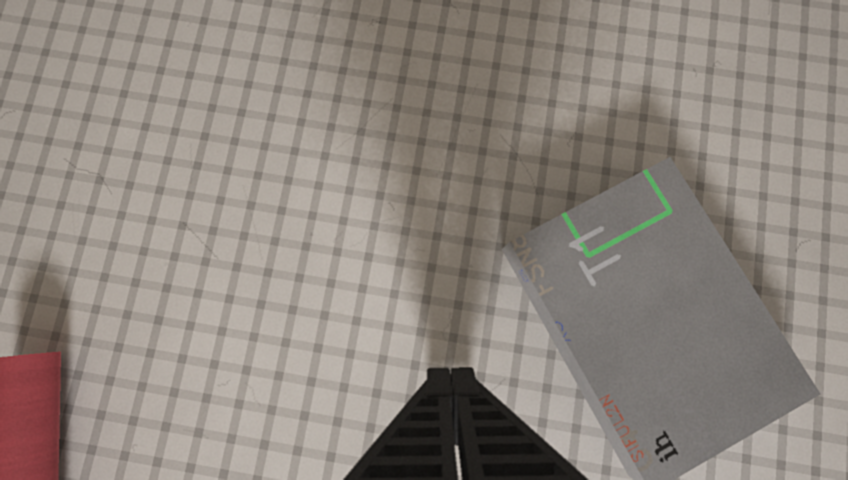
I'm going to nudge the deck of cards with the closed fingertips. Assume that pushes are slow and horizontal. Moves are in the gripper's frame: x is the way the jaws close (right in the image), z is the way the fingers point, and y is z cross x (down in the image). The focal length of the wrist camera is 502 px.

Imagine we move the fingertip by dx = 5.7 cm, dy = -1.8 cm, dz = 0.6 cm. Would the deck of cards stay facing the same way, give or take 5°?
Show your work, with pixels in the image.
The push goes from [450, 391] to [624, 327].
In the image, it goes mostly right.
The center of mass is at [649, 316].
The push's line passes through the center of mass.
Pushing right, through the center of mass, slides it with almost no turn.
Answer: Yes.
